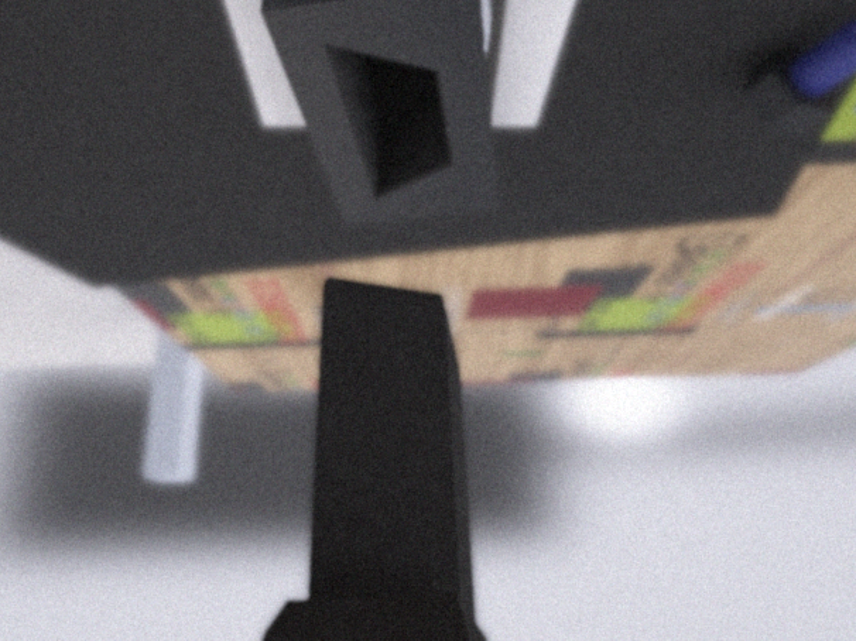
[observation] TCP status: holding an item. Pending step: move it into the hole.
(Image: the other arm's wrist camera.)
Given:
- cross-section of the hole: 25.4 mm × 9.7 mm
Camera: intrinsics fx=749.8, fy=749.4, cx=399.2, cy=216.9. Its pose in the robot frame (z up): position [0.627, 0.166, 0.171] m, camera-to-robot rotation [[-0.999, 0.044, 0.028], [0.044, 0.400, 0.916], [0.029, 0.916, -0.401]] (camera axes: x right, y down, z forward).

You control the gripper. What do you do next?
It's lined up and straight, so slide it straight in.

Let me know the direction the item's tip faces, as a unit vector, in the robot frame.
[-0.01, 0.18, -0.98]

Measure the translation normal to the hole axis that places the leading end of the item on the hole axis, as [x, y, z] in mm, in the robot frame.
[0.0, 0.0, 0.0]

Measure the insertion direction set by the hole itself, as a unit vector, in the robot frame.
[-0.01, 0.18, -0.98]
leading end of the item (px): (403, 333)
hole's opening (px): (399, 127)
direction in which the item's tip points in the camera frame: [-0.01, -0.83, 0.56]
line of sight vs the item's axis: 65 degrees
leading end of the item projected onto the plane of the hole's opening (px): (399, 127)
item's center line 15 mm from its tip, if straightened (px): (406, 504)
